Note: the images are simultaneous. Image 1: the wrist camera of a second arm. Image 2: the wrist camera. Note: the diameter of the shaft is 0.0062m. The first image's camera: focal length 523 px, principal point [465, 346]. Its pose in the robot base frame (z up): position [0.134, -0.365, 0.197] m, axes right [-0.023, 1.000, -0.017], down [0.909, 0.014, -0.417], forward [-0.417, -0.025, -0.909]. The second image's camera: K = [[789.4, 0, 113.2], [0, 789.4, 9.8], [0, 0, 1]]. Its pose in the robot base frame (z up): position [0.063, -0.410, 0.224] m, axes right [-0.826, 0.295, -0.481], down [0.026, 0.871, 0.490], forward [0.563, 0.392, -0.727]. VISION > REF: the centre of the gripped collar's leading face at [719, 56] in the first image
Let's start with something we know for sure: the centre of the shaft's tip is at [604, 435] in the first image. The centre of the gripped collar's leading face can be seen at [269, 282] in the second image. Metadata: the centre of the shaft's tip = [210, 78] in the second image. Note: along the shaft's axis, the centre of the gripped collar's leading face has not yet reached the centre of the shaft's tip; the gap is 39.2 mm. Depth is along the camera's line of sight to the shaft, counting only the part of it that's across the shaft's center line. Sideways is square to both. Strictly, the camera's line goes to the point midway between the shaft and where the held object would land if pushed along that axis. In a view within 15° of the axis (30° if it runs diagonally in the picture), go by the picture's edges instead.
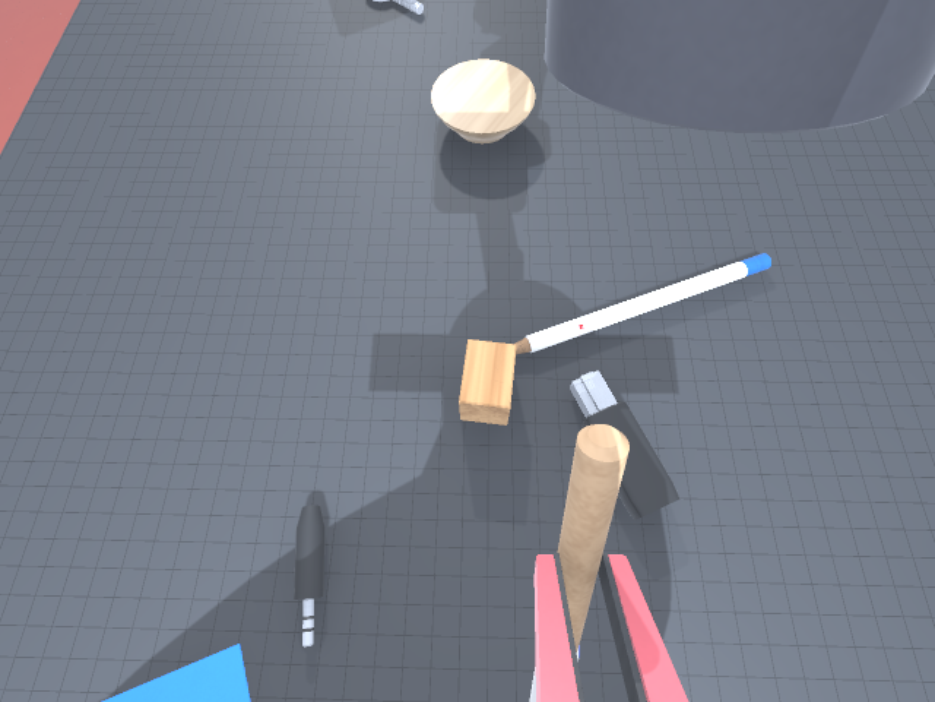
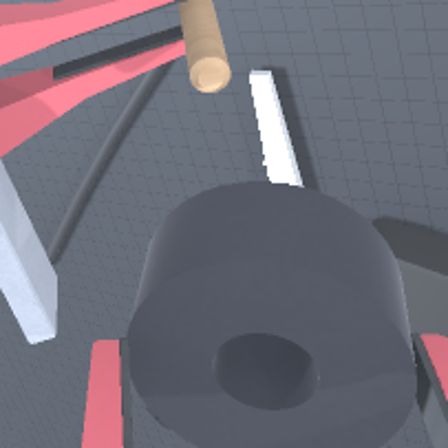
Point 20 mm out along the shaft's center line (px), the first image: [636, 286]
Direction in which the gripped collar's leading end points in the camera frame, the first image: [0.06, 0.68, 0.73]
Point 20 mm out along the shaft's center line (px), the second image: [227, 156]
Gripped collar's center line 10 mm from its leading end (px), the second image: [265, 358]
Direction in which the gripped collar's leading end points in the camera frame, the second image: [0.21, -0.42, 0.89]
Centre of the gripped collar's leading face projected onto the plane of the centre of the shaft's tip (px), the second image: [225, 93]
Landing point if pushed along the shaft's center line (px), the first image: [628, 427]

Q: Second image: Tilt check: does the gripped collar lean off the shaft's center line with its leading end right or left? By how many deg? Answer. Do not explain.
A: Right, 11°

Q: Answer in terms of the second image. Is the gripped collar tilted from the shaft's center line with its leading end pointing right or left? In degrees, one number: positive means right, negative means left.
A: 11

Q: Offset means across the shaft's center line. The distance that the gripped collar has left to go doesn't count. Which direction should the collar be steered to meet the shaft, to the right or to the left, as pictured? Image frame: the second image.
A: It should be steered to the left.

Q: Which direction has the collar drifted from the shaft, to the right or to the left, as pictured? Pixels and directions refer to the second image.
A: It has drifted to the right.

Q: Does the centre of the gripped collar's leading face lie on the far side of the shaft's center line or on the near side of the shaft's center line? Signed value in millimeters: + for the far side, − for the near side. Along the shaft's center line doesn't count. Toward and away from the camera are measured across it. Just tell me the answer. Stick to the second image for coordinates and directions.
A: 3.0

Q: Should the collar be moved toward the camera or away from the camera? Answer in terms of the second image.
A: toward the camera

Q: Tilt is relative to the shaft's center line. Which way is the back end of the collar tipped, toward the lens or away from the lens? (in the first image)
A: Toward the lens
